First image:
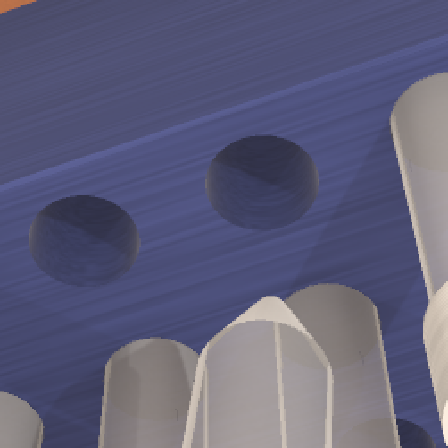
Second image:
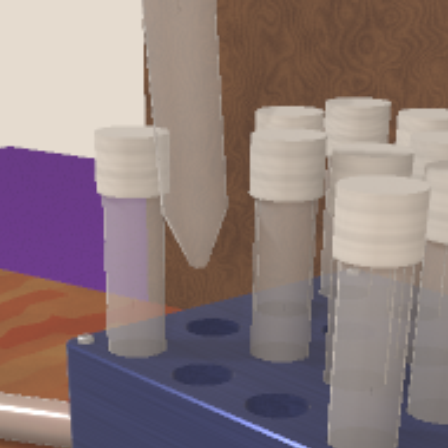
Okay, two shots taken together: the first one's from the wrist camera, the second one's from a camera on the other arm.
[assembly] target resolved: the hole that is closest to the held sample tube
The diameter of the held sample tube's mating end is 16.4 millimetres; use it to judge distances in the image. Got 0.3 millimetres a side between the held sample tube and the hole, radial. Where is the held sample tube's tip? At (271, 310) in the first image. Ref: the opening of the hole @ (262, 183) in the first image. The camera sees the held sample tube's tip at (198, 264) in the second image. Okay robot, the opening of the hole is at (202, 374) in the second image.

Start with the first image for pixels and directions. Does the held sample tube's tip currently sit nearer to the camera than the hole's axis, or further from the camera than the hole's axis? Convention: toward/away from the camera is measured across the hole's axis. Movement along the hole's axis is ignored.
Nearer

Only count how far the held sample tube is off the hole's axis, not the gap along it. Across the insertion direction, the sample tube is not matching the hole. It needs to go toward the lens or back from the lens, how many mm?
Back from the lens, 1 mm.

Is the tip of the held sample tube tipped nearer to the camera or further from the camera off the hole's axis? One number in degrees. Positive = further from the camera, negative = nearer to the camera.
+7

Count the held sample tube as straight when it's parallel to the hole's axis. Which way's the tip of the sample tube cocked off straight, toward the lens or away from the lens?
Away

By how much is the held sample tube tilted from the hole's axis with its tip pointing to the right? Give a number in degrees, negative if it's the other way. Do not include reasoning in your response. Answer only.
+6
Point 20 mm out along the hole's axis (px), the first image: (267, 270)
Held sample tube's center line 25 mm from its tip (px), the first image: (258, 435)
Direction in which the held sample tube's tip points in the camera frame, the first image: [0.10, -0.29, 0.95]
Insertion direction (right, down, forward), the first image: [0.00, -0.41, 0.91]
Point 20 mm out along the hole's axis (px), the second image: (203, 301)
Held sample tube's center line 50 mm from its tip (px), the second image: (182, 57)
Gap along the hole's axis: 30 mm
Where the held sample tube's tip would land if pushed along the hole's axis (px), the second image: (198, 375)
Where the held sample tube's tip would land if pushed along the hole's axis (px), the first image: (262, 176)
